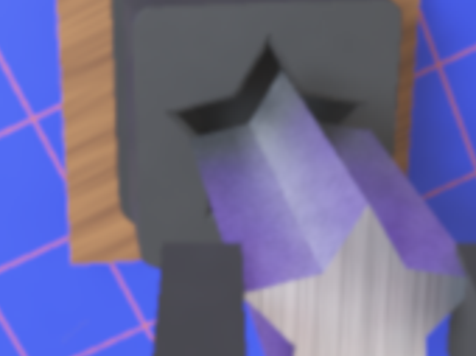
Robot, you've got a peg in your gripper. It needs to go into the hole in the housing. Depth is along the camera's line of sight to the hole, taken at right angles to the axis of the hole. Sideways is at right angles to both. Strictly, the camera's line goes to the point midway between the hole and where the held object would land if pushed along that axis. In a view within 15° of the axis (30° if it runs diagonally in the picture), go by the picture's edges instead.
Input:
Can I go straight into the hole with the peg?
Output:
Yes. It's lined up and straight, so slide it straight in.
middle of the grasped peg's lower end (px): [279, 163]
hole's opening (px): [268, 139]
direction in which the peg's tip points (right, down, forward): [-0.13, -0.40, 0.90]
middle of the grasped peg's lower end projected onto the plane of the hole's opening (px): [267, 140]
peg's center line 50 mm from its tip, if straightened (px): [349, 294]
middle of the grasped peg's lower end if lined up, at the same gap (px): [279, 161]
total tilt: 0°
